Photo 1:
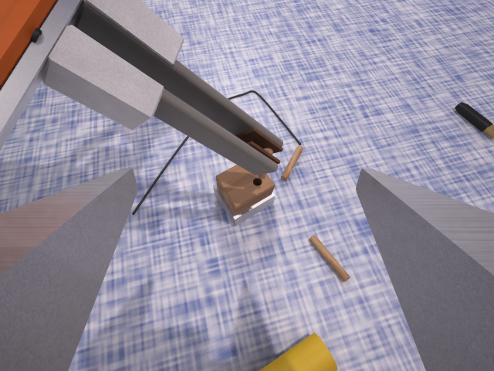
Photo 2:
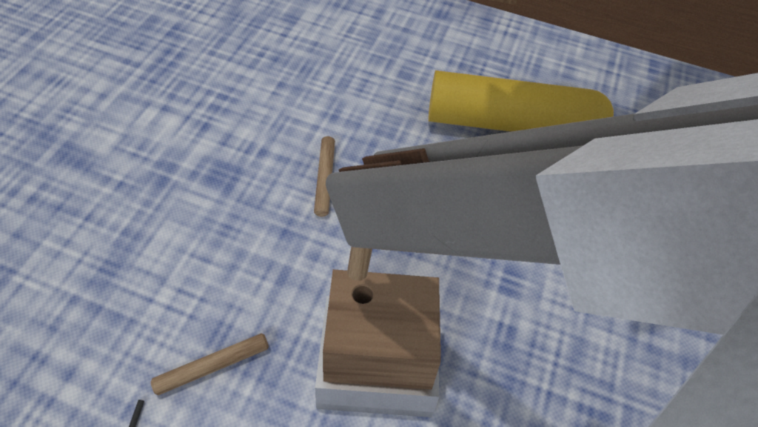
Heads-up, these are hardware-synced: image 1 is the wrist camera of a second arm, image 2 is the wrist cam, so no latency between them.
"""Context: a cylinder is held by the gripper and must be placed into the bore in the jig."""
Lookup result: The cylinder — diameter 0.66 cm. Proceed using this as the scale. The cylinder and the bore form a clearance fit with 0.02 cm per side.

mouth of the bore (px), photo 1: (257, 181)
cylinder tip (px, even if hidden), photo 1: (261, 175)
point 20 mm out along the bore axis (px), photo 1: (260, 170)
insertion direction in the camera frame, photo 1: [-0.06, 0.40, 0.92]
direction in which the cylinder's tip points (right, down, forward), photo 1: [-0.03, 0.31, 0.95]
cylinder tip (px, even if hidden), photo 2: (356, 274)
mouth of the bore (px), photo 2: (362, 294)
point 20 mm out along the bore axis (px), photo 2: (365, 258)
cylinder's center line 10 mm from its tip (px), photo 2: (360, 254)
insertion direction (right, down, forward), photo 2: [-0.06, 0.65, 0.76]
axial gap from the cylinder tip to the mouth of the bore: 10.3 mm
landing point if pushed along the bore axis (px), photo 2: (355, 291)
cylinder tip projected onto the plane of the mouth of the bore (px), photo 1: (260, 181)

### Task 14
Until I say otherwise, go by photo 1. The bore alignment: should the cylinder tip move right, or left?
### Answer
left

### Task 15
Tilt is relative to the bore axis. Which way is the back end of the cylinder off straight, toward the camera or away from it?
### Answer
Toward the camera, by 5°.

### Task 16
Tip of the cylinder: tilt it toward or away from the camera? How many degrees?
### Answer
Toward, 5°

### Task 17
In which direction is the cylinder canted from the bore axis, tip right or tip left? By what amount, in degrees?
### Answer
0°

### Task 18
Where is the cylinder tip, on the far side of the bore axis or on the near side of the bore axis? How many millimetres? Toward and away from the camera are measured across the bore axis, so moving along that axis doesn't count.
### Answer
1.2 mm to the far side

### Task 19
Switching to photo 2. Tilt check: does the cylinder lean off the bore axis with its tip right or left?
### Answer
left

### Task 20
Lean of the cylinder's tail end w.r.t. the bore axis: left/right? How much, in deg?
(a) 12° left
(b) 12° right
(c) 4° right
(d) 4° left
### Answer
c
